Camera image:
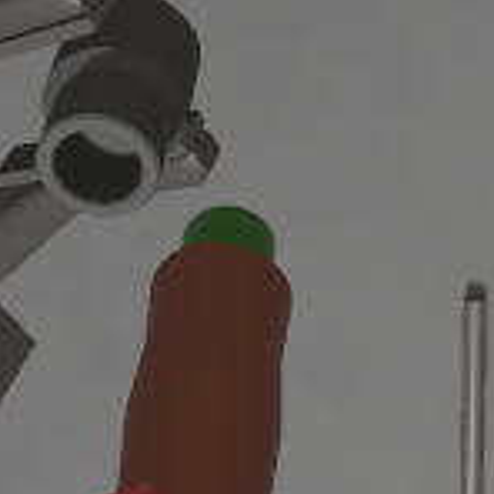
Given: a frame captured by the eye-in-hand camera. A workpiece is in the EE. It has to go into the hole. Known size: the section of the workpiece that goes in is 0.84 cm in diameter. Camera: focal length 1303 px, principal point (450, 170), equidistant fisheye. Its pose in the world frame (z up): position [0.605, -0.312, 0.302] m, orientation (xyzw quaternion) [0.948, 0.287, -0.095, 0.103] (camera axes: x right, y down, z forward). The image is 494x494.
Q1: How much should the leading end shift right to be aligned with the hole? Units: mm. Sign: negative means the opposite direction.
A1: -13.7
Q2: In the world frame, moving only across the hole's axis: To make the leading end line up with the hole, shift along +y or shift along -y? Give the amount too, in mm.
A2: -y, 9.8 mm
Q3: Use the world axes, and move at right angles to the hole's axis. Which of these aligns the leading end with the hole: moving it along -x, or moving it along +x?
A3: -x
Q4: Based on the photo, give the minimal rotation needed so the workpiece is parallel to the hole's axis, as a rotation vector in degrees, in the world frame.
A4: [0, 0, 0]
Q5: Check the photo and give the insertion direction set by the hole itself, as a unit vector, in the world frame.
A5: [-0.47, 0.27, -0.84]
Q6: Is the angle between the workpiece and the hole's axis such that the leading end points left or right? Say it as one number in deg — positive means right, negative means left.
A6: 0.4
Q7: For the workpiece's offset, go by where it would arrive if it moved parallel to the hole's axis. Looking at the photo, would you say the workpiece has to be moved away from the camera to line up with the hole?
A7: Yes
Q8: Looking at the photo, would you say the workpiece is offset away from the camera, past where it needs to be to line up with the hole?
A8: No
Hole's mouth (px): (96, 169)
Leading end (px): (229, 240)
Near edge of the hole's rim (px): (103, 133)
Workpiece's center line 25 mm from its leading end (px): (199, 452)
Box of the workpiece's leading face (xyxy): [185, 205, 273, 273]
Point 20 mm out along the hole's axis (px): (59, 306)
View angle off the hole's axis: 38.9 degrees
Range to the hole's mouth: 13.2 cm
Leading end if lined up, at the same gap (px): (71, 261)
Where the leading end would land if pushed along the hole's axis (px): (243, 148)
